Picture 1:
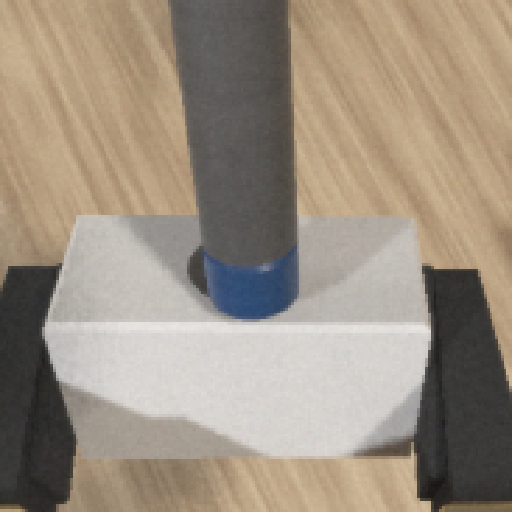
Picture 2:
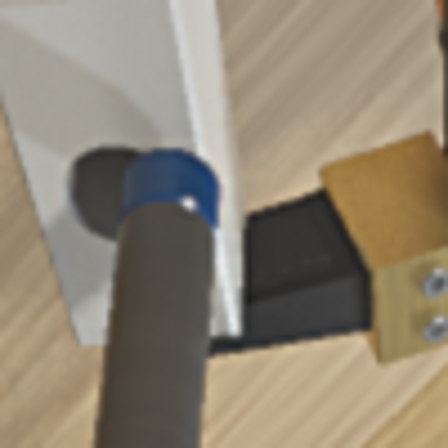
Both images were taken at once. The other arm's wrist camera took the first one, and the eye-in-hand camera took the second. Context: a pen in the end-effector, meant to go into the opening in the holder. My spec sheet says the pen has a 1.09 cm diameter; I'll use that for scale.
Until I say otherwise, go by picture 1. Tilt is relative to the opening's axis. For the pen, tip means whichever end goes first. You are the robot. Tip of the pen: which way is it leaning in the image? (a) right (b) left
a
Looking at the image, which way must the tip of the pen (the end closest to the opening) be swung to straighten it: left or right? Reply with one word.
left
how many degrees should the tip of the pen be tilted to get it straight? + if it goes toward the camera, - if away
-2°
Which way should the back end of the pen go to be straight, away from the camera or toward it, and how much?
Toward the camera, 2 degrees.
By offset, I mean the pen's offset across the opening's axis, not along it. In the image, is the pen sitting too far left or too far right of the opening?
Right
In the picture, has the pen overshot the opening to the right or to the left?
It has overshot to the right.
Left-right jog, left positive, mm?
2 mm
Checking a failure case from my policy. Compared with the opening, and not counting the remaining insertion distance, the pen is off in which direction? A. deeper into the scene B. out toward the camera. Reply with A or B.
B
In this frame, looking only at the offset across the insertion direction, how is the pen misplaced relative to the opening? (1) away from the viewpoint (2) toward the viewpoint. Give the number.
2
